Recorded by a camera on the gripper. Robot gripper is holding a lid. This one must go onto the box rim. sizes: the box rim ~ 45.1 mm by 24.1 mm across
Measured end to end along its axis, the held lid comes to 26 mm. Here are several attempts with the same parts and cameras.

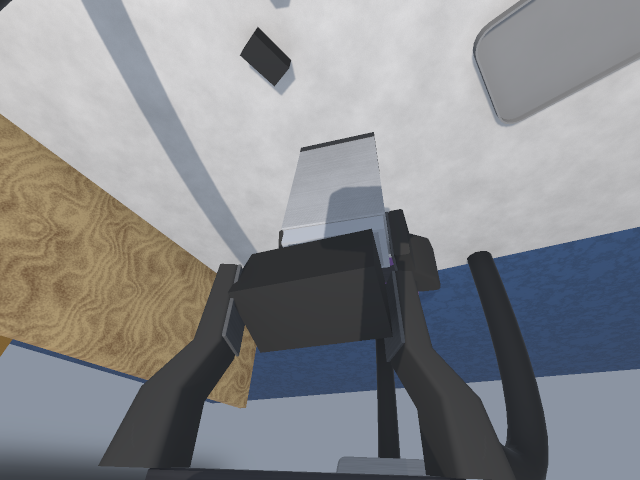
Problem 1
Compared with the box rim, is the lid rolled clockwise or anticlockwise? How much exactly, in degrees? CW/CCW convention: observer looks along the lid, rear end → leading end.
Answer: anticlockwise, 4°
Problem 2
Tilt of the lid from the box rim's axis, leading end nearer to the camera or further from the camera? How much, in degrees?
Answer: further, 15°
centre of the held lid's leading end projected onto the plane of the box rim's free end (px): x=321, y=252

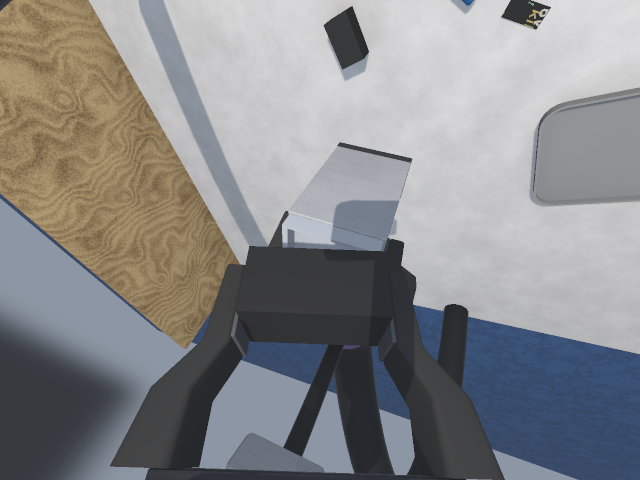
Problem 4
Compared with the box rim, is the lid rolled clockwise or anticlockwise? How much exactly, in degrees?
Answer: 0°
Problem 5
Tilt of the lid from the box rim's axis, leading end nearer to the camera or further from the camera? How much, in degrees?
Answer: nearer, 5°
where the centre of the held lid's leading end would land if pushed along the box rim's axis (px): x=327, y=248

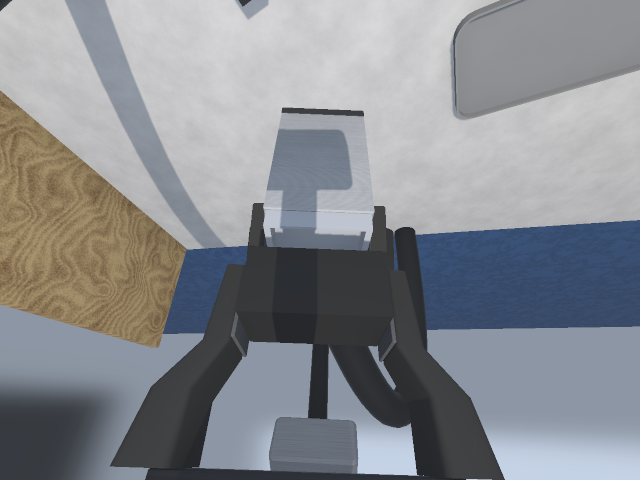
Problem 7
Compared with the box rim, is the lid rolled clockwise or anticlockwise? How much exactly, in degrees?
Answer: 0°
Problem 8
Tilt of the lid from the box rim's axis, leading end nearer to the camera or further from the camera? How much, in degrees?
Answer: 0°
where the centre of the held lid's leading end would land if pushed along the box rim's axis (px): x=317, y=244

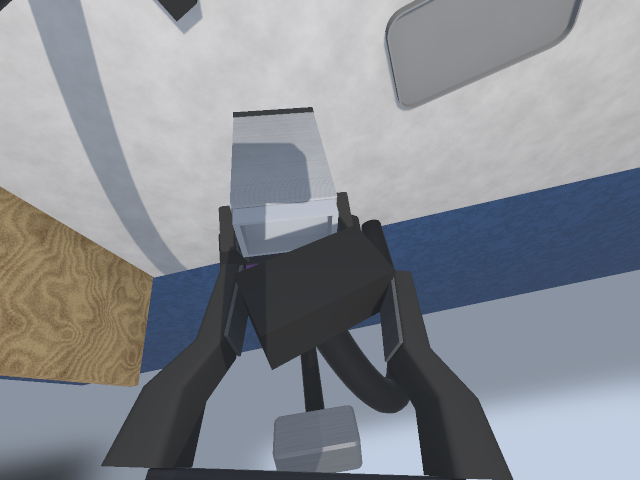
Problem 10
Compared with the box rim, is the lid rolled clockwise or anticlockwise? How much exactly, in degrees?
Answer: clockwise, 1°
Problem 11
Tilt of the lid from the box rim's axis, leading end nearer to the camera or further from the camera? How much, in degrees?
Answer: further, 2°
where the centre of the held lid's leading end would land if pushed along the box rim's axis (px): x=295, y=234

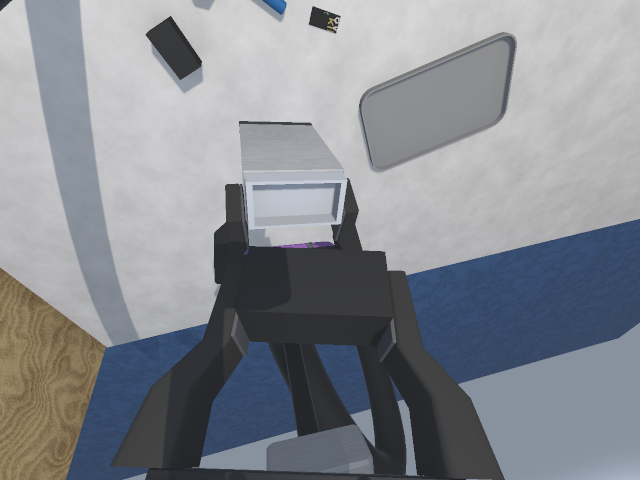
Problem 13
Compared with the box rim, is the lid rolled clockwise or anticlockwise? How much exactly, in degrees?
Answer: anticlockwise, 5°
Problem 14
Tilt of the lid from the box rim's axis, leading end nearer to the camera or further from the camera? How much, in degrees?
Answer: nearer, 13°
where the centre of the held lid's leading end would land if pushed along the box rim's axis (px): x=303, y=230

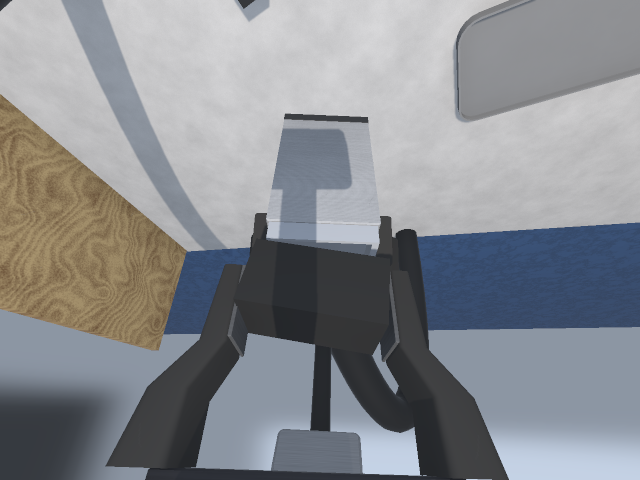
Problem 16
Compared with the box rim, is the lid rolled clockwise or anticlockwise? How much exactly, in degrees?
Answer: 0°
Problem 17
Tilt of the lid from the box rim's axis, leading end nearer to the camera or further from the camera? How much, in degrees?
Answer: further, 1°
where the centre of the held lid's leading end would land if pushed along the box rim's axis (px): x=321, y=257

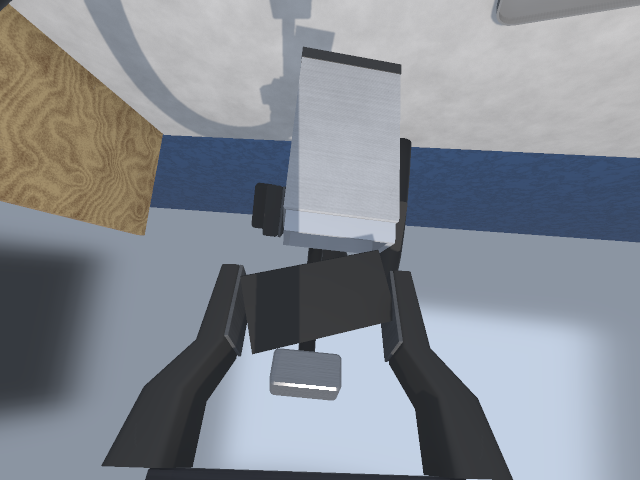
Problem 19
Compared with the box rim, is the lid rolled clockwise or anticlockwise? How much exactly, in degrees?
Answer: 0°
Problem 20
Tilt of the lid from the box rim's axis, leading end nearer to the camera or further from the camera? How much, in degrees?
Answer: nearer, 2°
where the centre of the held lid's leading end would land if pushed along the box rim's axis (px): x=311, y=238

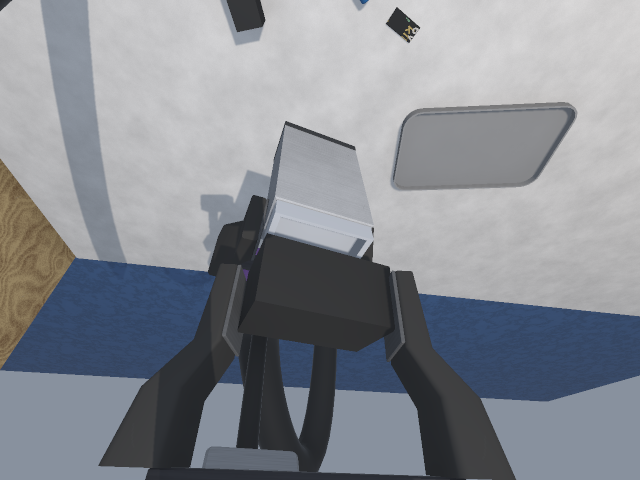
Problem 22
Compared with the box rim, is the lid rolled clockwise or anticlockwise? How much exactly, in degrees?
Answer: clockwise, 2°
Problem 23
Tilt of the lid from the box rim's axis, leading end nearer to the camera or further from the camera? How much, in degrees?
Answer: nearer, 9°
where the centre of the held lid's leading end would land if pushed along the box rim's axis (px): x=316, y=245
